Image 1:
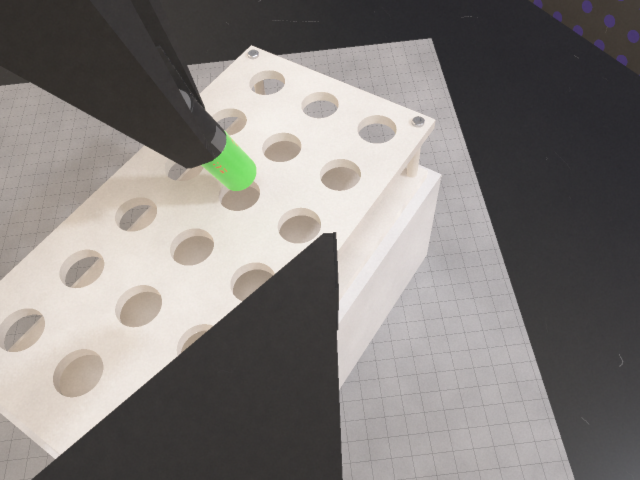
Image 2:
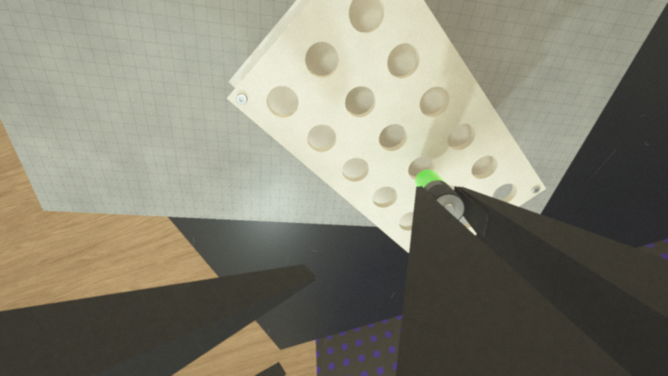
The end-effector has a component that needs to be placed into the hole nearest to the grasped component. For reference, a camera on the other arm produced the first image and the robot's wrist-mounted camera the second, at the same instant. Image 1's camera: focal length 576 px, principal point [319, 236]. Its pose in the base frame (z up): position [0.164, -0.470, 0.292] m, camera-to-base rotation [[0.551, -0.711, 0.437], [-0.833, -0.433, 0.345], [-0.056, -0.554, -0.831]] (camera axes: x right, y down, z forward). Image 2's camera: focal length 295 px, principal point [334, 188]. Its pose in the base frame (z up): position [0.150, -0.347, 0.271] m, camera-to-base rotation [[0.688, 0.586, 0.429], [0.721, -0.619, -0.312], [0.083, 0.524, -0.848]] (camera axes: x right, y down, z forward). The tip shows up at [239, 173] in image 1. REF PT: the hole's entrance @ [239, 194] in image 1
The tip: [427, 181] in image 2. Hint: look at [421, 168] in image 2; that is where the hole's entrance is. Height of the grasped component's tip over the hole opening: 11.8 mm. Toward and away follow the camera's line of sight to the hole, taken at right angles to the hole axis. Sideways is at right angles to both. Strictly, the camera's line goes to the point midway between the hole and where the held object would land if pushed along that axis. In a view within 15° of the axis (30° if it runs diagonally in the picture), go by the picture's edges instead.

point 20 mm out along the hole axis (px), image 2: [433, 185]
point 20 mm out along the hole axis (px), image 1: [230, 160]
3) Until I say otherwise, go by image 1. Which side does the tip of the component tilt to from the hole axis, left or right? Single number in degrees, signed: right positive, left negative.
17
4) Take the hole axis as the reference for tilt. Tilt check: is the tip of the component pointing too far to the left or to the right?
right
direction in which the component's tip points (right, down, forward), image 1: [0.28, 0.29, 0.91]
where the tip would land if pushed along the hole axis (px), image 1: [244, 193]
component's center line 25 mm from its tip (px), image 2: [436, 193]
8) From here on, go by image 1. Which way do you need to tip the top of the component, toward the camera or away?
away
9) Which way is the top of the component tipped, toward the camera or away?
toward
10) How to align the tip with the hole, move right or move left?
left
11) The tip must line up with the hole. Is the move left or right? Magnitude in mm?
left, 2 mm
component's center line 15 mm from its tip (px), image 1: [222, 157]
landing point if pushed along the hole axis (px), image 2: [420, 171]
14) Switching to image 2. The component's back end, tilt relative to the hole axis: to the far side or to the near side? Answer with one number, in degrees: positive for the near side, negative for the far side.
20
